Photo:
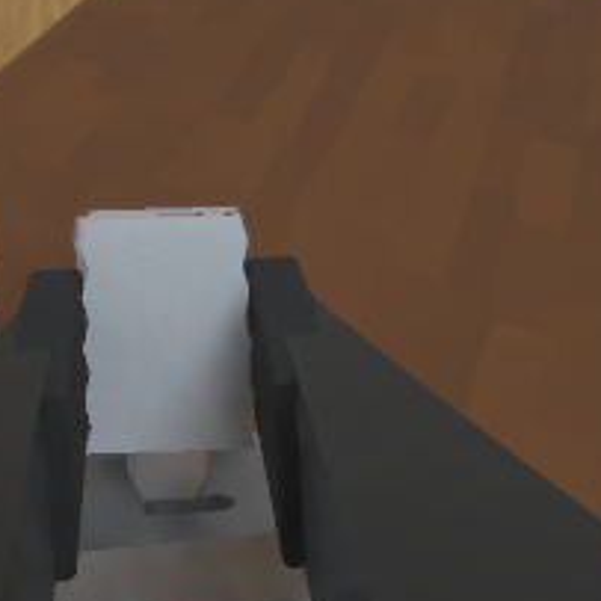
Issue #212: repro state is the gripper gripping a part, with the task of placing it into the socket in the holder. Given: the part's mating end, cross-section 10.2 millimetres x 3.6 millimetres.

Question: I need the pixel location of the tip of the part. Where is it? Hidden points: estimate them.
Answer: (171, 494)
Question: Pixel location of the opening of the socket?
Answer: (189, 505)
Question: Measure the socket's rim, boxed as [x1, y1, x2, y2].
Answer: [142, 494, 235, 516]
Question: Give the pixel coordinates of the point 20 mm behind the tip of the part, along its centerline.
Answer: (166, 312)
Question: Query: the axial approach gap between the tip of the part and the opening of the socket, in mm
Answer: 2.2
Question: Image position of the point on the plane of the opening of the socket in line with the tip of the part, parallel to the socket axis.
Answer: (172, 515)
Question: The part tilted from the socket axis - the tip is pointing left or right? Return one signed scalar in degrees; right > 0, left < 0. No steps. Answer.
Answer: 0
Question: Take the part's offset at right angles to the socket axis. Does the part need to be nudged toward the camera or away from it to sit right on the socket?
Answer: Away from it
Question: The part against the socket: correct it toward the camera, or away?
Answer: away
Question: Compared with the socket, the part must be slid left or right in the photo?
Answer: Right
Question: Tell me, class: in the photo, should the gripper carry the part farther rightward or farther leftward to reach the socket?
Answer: It should carry it farther rightward.
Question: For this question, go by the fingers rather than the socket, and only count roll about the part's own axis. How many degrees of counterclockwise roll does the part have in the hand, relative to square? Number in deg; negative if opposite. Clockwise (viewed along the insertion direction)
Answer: 0
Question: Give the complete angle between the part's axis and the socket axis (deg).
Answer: 0
